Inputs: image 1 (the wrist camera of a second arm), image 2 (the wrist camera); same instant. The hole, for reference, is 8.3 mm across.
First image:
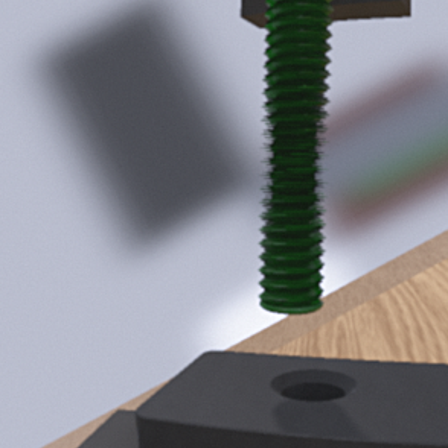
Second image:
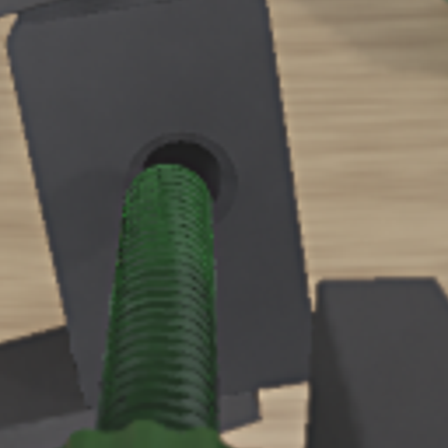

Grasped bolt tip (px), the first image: (291, 306)
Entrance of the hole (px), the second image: (181, 185)
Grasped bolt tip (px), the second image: (167, 202)

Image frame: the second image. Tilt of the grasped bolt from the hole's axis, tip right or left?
Right

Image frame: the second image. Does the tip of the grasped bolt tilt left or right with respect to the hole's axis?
Right
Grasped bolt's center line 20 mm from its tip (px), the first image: (294, 137)

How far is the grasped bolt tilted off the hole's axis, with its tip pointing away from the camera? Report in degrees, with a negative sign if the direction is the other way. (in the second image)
-2

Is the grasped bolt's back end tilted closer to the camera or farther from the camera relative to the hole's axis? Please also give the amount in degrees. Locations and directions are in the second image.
2° farther
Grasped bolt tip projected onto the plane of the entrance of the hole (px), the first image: (291, 385)

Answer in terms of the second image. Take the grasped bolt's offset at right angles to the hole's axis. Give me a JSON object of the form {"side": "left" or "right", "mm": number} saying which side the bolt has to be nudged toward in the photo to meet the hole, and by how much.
{"side": "right", "mm": 1.3}
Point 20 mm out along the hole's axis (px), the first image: (315, 224)
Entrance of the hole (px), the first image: (313, 384)
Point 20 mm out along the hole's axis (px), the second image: (186, 276)

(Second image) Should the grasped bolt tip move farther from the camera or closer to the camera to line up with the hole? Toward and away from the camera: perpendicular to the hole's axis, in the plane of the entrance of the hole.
Farther

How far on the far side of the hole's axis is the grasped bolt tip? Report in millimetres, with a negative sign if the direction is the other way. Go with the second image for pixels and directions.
-2.5
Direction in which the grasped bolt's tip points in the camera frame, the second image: [0.04, -0.26, 0.97]
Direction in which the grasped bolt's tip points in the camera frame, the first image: [-0.03, 0.97, 0.23]
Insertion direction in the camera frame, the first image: [-0.01, 0.98, 0.19]
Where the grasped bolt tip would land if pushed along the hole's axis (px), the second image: (166, 162)
